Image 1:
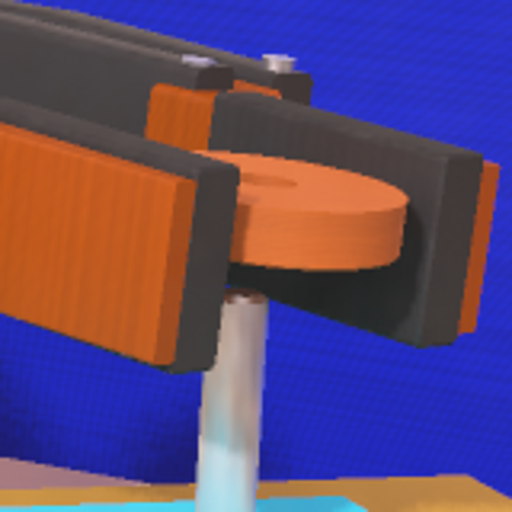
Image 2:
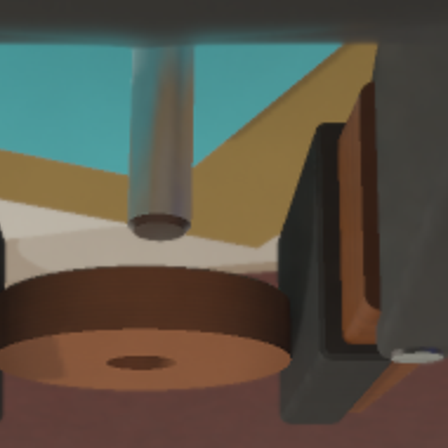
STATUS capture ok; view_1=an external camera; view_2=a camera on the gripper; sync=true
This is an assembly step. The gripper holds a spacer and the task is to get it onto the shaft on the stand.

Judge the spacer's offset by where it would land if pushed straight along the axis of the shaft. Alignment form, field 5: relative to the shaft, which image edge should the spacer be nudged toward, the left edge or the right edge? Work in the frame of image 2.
Right edge
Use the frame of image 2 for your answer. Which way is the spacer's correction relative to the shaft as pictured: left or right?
Right
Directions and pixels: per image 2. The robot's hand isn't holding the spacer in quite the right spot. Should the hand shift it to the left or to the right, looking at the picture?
It should shift it to the right.
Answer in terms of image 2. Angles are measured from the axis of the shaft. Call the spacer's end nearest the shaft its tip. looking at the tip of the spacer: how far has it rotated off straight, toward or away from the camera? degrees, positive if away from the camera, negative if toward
-4°
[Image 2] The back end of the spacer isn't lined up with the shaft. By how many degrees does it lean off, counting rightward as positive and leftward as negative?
+2°
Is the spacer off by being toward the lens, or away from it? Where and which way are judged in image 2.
Away from the lens, 4.0 mm.
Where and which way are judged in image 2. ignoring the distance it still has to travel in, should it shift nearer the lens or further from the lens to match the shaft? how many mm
nearer the lens, 4.0 mm
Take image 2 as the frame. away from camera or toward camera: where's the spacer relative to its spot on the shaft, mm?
away from camera, 4.0 mm
